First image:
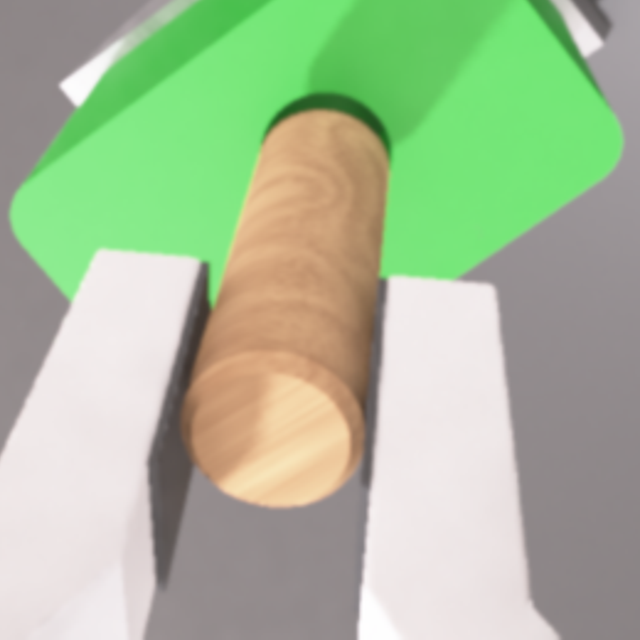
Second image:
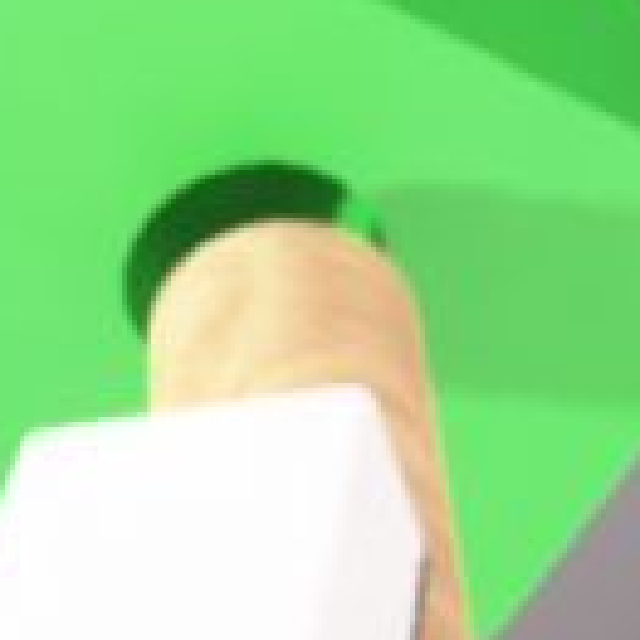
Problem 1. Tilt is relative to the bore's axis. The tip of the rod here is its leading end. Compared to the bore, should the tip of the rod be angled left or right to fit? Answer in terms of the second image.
Left.
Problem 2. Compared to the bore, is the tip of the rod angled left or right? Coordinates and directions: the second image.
Right.
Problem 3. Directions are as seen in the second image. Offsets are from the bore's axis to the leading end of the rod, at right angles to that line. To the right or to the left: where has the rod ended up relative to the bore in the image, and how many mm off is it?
To the right, 1 mm
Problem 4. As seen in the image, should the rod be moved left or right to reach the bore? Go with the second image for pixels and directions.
Left
